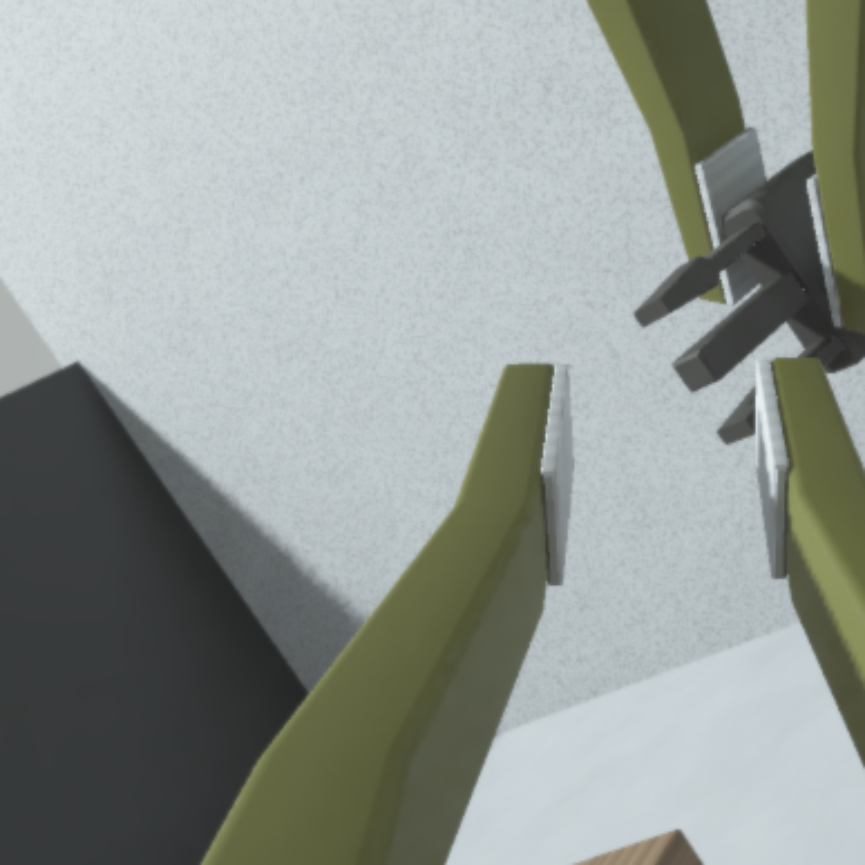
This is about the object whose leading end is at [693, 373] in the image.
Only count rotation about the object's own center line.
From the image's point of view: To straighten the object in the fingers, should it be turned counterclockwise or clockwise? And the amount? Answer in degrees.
clockwise, 31°
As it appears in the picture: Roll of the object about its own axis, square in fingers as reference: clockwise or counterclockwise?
counterclockwise
